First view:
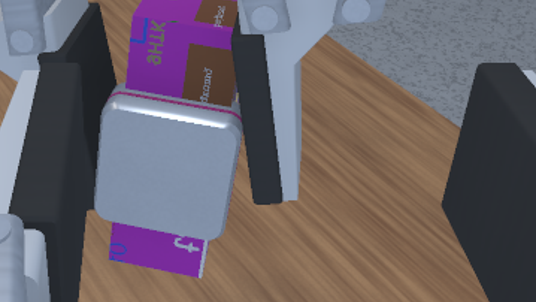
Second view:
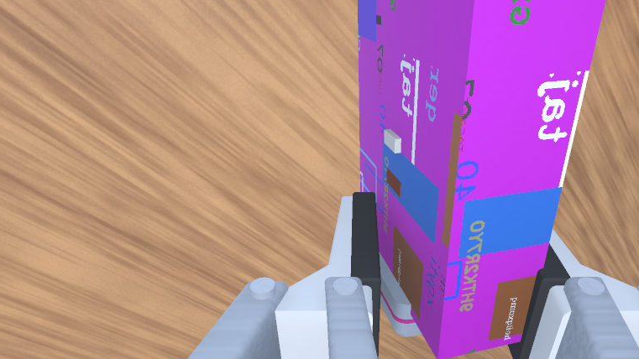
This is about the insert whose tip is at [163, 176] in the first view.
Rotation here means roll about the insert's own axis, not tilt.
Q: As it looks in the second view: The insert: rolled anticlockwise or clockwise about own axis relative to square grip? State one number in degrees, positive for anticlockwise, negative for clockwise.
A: +16
